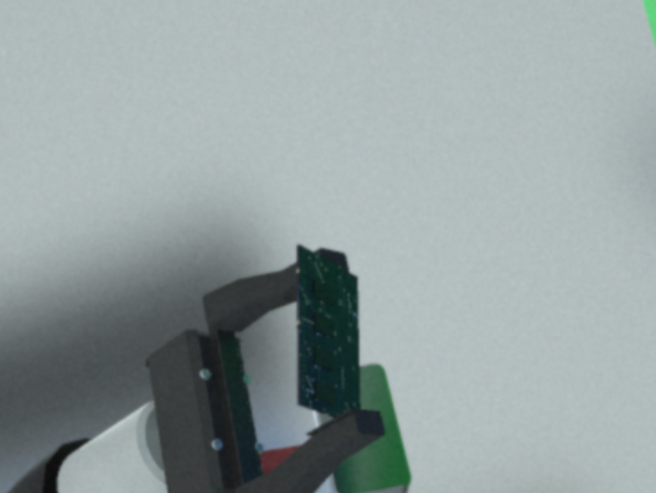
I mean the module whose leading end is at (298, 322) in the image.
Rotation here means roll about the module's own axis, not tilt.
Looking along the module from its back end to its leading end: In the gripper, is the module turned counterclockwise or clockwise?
counterclockwise
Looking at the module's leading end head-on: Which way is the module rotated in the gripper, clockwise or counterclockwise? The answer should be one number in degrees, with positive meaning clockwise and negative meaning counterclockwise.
+12
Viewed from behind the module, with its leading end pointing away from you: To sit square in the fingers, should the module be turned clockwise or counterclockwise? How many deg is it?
clockwise, 12°
